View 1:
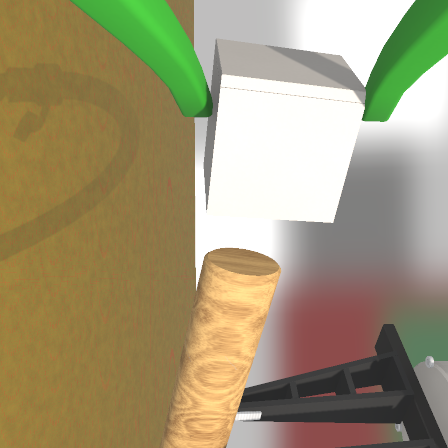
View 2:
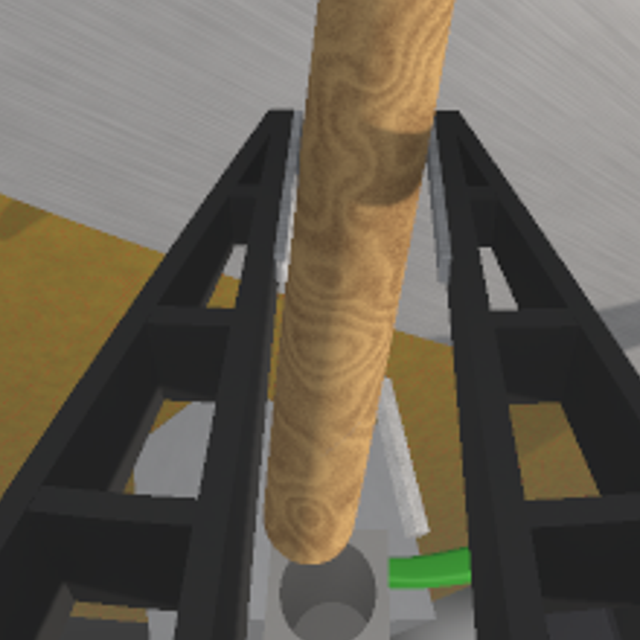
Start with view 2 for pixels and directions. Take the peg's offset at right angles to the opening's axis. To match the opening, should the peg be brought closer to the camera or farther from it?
Closer
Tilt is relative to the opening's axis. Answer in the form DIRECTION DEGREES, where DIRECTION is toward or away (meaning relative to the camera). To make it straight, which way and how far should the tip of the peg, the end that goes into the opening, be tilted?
away 6
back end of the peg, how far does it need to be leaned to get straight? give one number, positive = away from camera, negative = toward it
-6°
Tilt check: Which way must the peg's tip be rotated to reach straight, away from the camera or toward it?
The tip must be rotated 6° away from the camera.
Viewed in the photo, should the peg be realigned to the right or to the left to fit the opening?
Right
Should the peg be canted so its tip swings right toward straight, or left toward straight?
Right
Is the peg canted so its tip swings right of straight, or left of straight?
Left
